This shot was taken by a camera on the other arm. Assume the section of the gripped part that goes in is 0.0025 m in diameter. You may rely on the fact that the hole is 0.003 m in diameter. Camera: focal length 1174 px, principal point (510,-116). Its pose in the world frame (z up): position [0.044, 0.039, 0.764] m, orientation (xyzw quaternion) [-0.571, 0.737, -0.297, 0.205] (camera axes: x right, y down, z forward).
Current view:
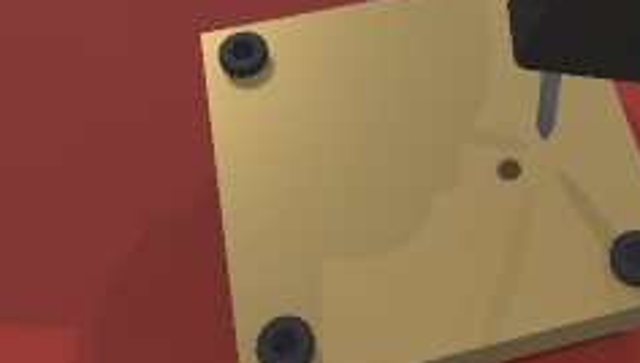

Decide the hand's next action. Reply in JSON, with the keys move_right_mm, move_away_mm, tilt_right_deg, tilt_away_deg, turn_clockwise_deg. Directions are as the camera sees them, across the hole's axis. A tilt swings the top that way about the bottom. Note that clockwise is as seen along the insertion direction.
{"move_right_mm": -4.2, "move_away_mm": -3.3, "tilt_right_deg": 0, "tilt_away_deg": 0, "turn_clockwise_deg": 0}

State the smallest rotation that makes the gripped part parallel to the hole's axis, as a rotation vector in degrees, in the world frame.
[0, 0, 0]

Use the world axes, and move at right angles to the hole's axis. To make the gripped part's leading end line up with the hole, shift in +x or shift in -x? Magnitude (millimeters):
1.7 mm -x

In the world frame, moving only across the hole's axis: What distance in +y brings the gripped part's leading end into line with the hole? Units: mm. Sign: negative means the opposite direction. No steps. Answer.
5.1

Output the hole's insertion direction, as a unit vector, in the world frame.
[0.00, 0.00, -1.00]

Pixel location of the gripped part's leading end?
(544,140)

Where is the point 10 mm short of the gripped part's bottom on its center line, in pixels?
(548,99)

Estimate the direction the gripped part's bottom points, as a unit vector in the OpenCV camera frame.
[-0.04, 0.67, 0.74]

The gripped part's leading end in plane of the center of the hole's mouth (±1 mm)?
No

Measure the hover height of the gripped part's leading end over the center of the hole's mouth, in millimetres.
2.5

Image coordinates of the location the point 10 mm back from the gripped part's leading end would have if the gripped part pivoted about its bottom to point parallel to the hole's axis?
(548,99)

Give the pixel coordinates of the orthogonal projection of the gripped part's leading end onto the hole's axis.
(509,159)

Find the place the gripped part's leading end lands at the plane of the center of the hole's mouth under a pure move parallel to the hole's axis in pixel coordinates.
(542,150)

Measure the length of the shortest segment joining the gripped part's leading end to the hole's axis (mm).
5.4
